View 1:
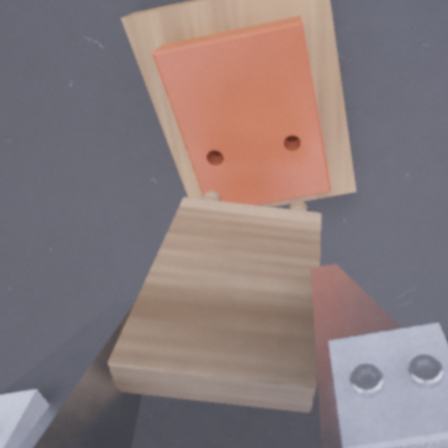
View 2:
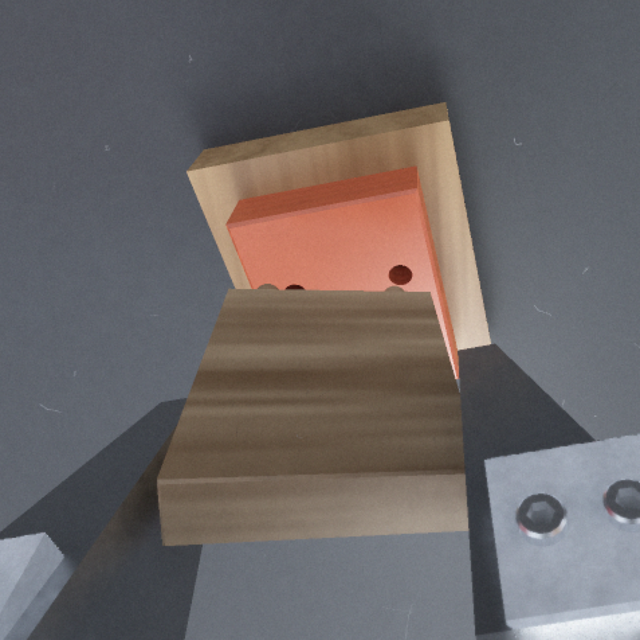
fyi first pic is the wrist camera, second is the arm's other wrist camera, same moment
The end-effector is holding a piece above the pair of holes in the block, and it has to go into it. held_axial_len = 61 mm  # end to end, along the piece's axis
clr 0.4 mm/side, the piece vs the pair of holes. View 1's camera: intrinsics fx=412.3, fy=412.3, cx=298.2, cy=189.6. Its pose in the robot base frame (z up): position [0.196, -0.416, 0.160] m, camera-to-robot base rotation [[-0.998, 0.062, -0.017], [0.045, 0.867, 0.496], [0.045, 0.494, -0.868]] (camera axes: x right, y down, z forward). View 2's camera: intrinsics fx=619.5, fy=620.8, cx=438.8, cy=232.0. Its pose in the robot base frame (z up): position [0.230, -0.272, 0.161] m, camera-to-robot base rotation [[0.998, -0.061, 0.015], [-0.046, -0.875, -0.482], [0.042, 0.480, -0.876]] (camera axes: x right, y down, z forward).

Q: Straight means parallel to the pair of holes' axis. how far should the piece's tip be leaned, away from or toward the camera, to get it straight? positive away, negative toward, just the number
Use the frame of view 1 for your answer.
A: +8°

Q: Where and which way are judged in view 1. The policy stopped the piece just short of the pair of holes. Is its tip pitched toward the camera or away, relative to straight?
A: Its tip is pitched toward the camera.

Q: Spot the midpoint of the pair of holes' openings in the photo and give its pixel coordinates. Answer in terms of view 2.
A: (347, 284)

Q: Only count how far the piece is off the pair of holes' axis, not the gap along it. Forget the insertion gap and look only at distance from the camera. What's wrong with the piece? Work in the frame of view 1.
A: Too far from the camera.

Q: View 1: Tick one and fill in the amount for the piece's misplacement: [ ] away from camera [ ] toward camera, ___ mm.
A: Away from camera, 9 mm

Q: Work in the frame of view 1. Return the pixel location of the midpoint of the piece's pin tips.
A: (256, 200)

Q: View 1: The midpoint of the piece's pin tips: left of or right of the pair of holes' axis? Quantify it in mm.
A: 3 mm right

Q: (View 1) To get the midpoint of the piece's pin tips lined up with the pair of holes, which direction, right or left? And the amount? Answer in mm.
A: 3 mm left

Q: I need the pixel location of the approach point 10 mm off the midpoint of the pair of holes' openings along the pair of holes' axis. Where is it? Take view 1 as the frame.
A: (251, 163)

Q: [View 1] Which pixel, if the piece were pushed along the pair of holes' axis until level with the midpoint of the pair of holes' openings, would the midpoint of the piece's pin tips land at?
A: (258, 174)

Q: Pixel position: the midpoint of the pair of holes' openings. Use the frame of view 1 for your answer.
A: (253, 150)

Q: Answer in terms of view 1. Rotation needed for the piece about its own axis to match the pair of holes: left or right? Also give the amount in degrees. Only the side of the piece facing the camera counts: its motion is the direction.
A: 17° left

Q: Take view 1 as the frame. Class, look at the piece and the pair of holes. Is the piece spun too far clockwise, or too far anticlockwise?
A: clockwise

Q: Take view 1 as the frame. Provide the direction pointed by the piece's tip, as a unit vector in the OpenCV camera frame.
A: [0.06, -0.60, 0.80]

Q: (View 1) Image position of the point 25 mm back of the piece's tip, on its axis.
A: (242, 258)

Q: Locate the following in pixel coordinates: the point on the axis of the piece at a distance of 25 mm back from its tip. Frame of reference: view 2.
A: (330, 356)

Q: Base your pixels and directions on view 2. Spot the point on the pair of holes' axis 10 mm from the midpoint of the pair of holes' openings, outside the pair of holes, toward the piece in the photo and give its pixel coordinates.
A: (344, 308)

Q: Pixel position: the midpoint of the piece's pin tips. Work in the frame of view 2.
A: (332, 294)

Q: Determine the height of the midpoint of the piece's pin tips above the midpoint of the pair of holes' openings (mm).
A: 18

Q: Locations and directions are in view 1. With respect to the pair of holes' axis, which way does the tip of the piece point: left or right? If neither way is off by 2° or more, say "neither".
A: Right

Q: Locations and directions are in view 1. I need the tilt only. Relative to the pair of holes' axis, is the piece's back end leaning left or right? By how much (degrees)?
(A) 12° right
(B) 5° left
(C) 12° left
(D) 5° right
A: B

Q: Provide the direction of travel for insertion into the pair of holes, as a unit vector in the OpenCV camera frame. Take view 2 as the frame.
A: [-0.04, -0.48, 0.88]

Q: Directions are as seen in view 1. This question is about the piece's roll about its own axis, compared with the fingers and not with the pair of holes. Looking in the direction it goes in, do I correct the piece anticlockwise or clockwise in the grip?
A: anticlockwise

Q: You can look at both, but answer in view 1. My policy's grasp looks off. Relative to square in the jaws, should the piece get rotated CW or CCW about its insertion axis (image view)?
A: CCW

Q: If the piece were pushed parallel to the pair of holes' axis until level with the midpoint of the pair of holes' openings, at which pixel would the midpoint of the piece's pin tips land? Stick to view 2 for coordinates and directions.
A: (340, 252)

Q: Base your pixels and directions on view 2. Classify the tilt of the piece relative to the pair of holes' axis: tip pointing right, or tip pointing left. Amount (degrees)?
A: 4° left

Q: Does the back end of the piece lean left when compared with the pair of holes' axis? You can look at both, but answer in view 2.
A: No
